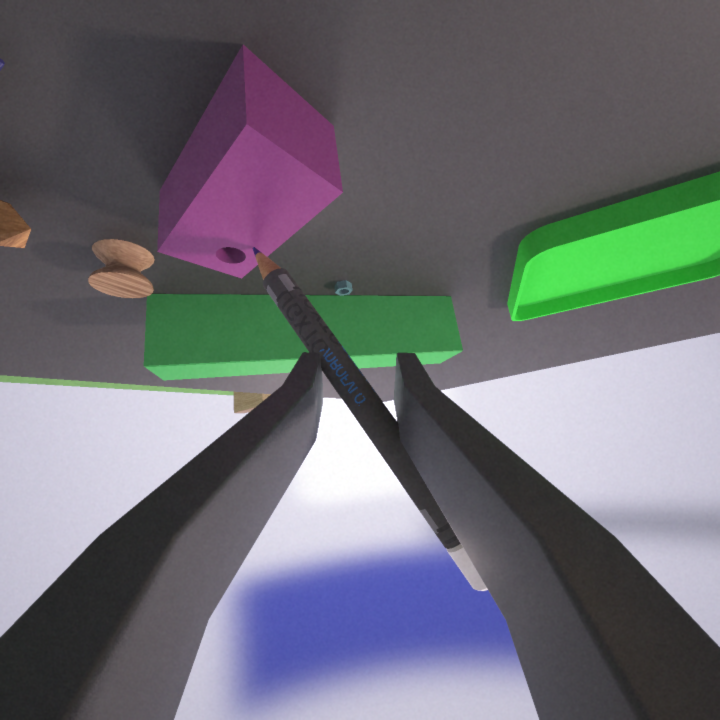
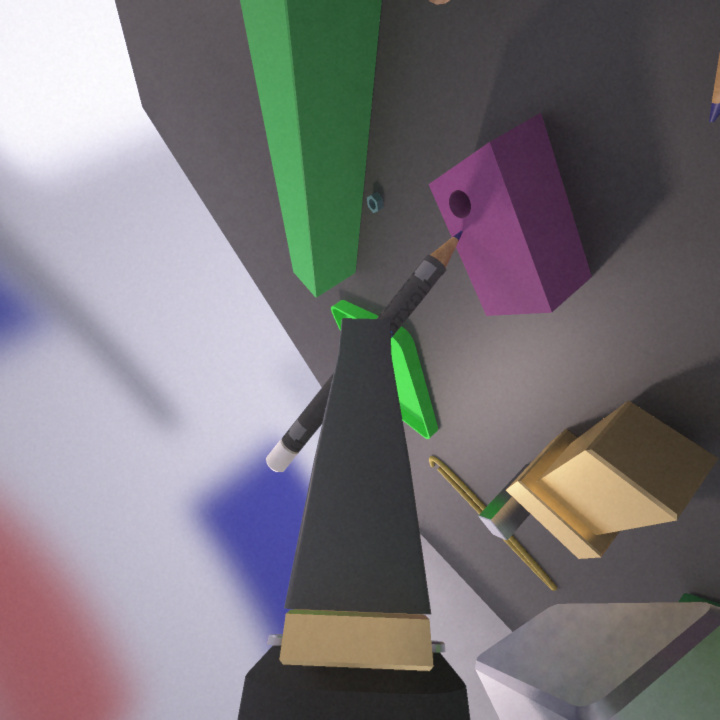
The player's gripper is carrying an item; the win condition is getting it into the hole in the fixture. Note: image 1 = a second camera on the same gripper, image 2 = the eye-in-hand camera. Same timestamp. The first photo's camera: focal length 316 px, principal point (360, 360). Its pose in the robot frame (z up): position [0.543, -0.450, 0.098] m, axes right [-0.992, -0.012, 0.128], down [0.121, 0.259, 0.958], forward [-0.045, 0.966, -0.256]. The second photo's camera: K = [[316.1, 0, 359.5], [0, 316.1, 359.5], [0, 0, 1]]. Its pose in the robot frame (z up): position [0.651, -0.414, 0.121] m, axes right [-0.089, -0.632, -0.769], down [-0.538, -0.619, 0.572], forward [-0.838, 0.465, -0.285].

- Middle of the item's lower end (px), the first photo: (253, 248)
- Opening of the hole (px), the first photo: (231, 255)
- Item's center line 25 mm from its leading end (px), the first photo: (290, 300)
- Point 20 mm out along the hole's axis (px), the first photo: (232, 305)
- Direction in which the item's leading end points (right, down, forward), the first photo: [-0.58, -0.78, 0.23]
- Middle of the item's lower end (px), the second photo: (461, 231)
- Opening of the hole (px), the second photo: (459, 204)
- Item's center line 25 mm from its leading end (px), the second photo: (420, 282)
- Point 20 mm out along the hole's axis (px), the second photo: (421, 229)
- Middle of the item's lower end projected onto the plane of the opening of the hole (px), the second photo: (462, 230)
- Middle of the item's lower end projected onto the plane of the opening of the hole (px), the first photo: (253, 247)

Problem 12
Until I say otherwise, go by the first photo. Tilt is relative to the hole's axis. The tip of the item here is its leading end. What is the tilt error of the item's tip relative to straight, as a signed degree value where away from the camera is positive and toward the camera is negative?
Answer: +11°

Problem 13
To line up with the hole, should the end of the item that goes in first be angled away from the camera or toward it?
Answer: toward

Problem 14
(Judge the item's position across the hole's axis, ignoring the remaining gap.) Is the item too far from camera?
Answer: No

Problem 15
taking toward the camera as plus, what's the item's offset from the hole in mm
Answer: +6.3 mm

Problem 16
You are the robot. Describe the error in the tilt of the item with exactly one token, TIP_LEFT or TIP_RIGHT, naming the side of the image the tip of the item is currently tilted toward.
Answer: TIP_LEFT

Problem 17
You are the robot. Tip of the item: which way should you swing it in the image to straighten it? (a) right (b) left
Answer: a

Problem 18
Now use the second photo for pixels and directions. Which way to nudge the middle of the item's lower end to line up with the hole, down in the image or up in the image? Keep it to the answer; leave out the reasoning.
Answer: Up

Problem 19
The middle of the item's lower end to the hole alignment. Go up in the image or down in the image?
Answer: Up
